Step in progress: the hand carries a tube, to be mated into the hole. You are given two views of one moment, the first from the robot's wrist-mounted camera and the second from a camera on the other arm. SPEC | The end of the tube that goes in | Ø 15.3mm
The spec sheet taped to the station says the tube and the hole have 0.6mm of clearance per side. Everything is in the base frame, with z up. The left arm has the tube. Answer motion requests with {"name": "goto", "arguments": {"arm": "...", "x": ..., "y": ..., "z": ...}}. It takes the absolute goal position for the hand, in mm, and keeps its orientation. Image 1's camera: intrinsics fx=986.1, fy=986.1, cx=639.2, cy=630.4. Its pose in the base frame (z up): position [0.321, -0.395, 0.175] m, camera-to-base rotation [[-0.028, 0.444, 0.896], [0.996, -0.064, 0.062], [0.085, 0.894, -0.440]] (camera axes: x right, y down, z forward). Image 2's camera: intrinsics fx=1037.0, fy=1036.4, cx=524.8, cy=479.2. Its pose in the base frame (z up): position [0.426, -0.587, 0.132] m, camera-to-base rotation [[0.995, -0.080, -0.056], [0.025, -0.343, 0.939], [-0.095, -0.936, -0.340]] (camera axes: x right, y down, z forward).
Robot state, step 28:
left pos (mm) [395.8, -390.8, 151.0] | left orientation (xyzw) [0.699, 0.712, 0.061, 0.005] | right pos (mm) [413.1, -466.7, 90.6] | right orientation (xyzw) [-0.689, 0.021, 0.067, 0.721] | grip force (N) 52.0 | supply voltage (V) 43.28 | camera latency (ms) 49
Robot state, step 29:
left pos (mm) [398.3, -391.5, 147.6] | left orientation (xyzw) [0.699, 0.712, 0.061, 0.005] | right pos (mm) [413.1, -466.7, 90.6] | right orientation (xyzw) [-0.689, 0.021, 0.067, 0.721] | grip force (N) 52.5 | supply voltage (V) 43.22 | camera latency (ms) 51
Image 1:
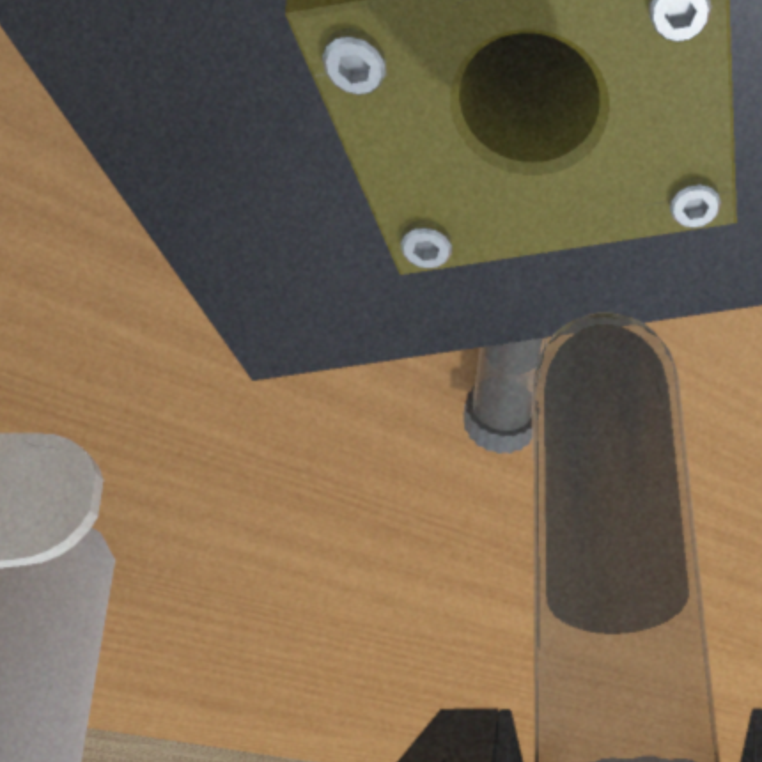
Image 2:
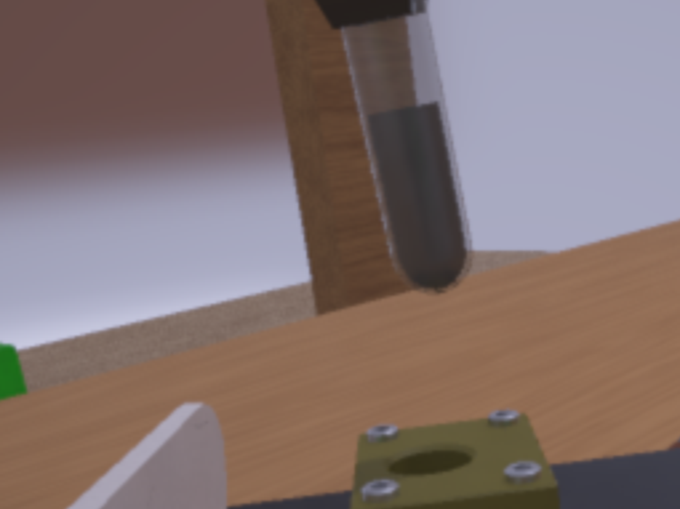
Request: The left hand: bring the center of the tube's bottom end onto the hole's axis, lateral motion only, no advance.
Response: {"name": "goto", "arguments": {"arm": "left", "x": 393.1, "y": -397.9, "z": 147.6}}
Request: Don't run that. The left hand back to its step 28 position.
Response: {"name": "goto", "arguments": {"arm": "left", "x": 395.8, "y": -390.8, "z": 151.0}}
